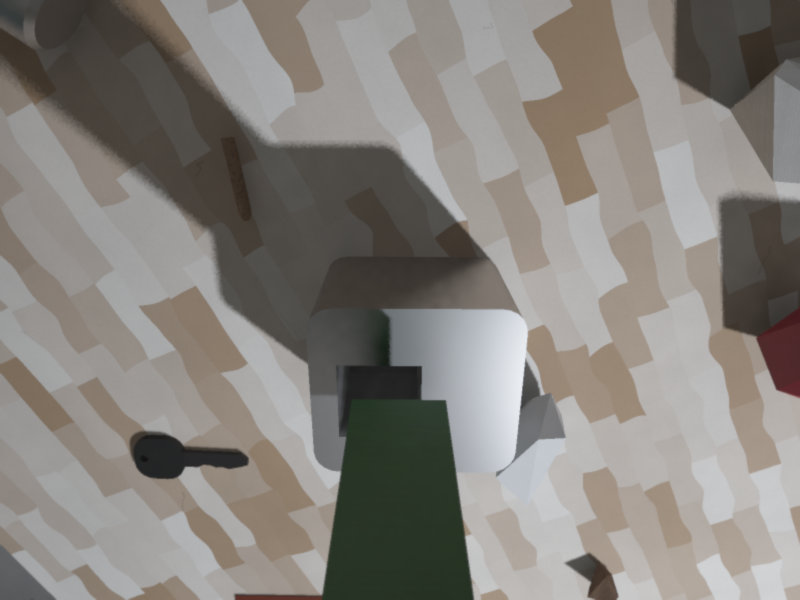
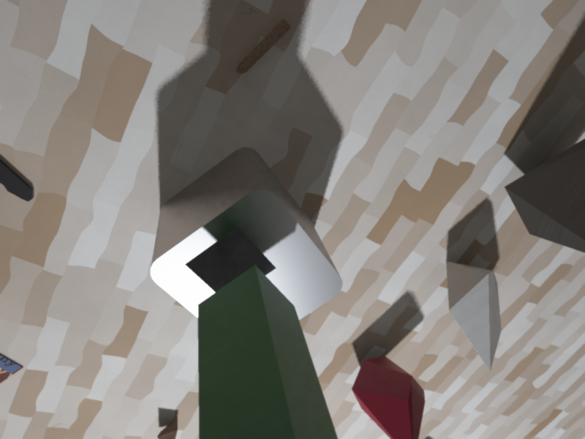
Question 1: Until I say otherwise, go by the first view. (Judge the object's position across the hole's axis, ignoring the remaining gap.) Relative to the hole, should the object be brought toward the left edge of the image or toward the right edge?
It should be brought toward the left edge.
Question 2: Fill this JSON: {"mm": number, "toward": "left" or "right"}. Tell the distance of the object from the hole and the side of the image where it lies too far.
{"mm": 6.4, "toward": "right"}
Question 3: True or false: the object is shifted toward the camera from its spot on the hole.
True
